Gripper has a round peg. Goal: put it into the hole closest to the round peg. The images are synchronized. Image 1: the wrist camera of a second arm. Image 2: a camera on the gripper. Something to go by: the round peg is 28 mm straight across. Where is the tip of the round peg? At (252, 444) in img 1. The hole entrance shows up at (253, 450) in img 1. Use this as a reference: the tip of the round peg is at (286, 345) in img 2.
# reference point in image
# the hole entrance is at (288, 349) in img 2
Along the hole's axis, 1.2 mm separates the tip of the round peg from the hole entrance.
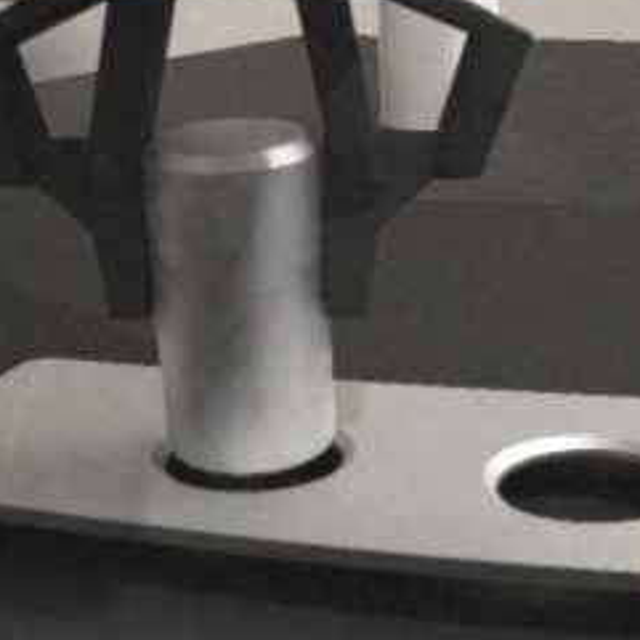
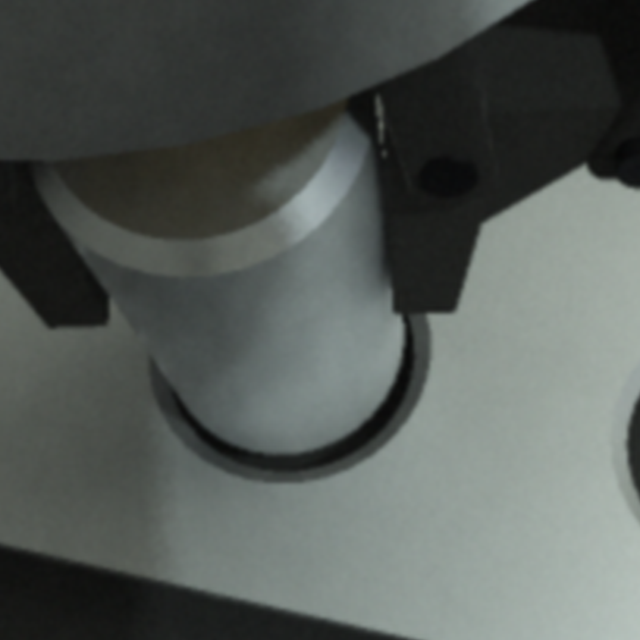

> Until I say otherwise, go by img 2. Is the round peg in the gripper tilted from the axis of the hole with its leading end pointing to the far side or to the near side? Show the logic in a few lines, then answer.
If it were straight, the round peg would be seen about 27° from end-on
It's seen about 22° from end-on
Its top leans 27 - 22 = 5° to the near side, so its leading end points to the far side
Final answer: far side
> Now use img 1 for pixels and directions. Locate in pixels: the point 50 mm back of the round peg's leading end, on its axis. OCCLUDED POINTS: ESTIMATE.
(230, 155)
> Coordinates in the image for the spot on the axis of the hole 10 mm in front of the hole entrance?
(250, 395)
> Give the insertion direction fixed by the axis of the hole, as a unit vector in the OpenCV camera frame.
[0.04, 0.98, 0.21]
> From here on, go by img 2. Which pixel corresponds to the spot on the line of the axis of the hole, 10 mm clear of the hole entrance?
(277, 309)
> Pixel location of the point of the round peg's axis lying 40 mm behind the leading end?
(223, 178)
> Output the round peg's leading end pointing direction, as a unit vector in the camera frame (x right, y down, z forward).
[0.09, 0.17, 0.98]
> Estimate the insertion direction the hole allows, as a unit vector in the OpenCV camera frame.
[0.08, 0.26, 0.96]
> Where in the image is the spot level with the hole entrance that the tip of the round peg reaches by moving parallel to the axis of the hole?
(287, 350)
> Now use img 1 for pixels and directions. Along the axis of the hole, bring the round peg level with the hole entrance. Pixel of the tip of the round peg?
(252, 450)
